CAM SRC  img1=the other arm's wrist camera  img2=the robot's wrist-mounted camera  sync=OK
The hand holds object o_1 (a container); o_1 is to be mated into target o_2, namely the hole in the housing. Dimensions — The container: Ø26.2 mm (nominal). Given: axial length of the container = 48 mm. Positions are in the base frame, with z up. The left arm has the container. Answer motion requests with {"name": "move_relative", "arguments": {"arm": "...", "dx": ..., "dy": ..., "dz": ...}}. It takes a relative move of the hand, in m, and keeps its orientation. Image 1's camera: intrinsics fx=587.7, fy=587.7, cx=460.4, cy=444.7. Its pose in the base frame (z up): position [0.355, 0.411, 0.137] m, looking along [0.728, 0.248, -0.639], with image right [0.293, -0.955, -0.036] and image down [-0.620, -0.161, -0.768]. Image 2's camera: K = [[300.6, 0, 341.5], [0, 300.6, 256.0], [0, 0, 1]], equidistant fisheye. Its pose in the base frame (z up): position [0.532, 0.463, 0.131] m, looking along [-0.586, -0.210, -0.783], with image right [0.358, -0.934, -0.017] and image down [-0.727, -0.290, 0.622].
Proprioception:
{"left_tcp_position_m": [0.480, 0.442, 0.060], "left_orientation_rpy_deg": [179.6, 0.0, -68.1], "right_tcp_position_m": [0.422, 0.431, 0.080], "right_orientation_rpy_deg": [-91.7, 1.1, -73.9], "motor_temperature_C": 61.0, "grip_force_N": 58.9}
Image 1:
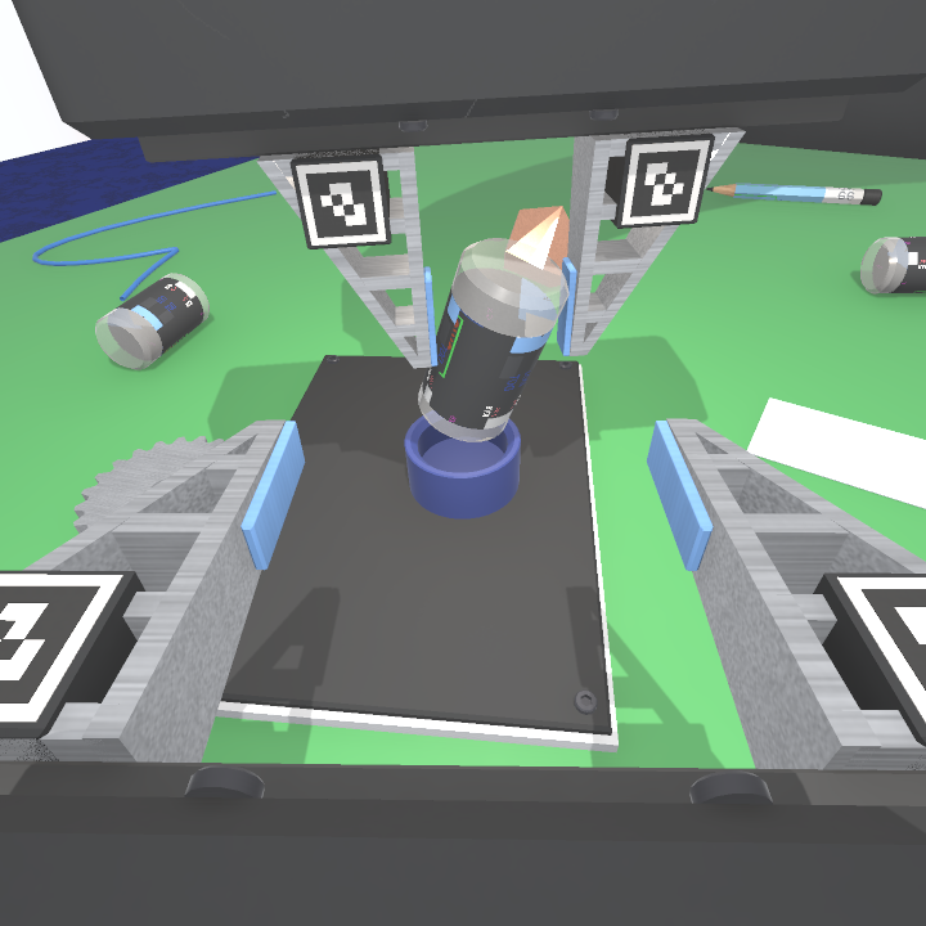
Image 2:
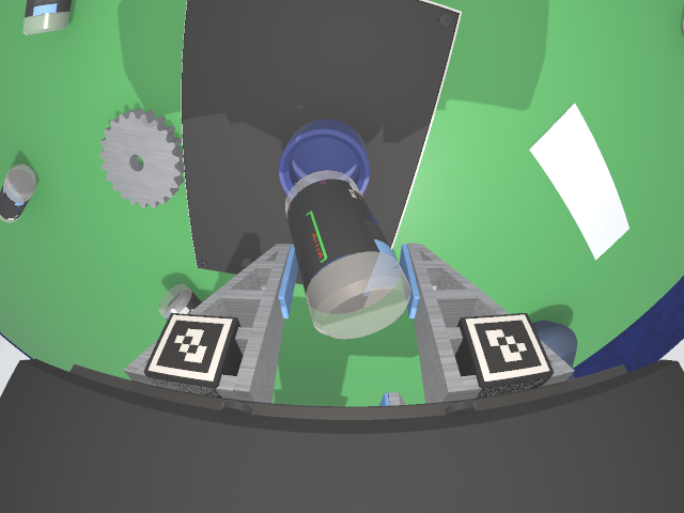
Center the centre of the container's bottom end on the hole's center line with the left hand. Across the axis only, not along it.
{"name": "move_relative", "arguments": {"arm": "left", "dx": 0.004, "dy": 0.002, "dz": 0.000}}
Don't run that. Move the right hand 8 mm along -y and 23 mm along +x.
{"name": "move_relative", "arguments": {"arm": "right", "dx": 0.023, "dy": -0.008, "dz": 0.000}}
